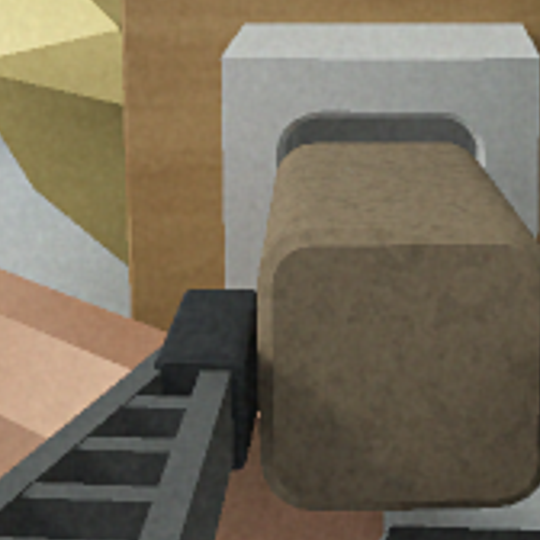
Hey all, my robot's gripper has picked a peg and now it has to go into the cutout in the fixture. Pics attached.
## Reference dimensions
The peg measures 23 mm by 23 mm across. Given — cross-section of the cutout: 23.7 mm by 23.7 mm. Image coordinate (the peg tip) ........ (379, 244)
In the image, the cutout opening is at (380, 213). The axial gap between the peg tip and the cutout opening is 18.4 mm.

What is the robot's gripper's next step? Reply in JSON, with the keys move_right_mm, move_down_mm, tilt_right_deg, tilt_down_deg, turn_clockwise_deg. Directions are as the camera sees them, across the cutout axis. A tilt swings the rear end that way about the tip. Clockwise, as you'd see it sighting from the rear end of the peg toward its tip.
{"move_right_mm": -0.1, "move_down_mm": 1.2, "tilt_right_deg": -3, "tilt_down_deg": 5, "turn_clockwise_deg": 0}
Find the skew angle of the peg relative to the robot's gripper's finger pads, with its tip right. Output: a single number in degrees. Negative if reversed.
-3
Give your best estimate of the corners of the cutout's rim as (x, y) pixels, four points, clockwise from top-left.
(282, 118), (478, 118), (476, 306), (285, 306)
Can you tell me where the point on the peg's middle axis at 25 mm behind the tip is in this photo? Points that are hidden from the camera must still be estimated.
(389, 290)
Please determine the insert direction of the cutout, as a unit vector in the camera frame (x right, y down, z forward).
[0.00, -0.13, 0.99]
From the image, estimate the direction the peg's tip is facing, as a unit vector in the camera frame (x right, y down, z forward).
[-0.05, -0.03, 1.00]
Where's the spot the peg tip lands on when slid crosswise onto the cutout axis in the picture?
(378, 255)
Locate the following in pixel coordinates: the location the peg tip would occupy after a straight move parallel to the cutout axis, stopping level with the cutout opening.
(381, 204)
